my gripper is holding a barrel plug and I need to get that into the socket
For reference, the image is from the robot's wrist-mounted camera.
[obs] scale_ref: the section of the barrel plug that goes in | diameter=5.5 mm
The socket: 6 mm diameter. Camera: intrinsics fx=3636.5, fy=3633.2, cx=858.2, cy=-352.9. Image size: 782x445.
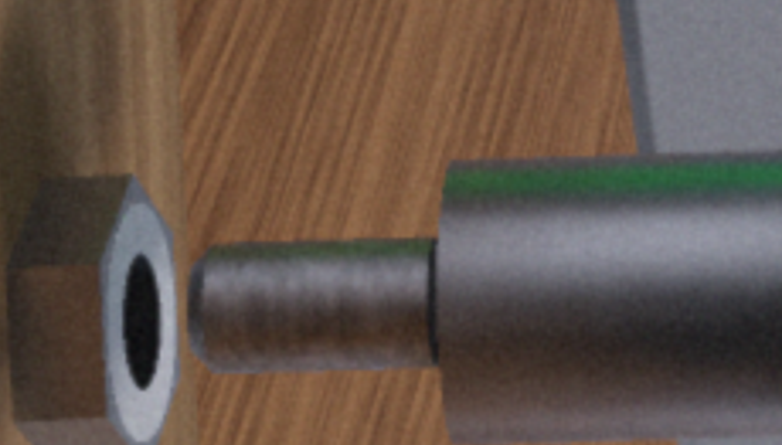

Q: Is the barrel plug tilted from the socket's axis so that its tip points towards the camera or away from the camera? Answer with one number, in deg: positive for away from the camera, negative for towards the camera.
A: -4.8
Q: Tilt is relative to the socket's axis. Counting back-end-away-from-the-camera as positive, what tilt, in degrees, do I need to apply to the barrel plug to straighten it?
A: -4.8 degrees
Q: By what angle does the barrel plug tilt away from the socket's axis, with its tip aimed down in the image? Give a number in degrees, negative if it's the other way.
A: -1.3
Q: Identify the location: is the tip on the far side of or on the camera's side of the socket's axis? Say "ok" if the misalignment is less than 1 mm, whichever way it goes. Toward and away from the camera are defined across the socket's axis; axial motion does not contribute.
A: camera's side
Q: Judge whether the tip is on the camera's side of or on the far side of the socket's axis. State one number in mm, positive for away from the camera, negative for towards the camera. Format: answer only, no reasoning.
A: -5
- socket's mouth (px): (141, 321)
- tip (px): (195, 308)
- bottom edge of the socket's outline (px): (142, 390)
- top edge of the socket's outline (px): (140, 253)
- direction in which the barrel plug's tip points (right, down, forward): [-1.00, 0.03, 0.01]
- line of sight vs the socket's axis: 73.5°
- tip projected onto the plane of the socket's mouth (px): (106, 313)
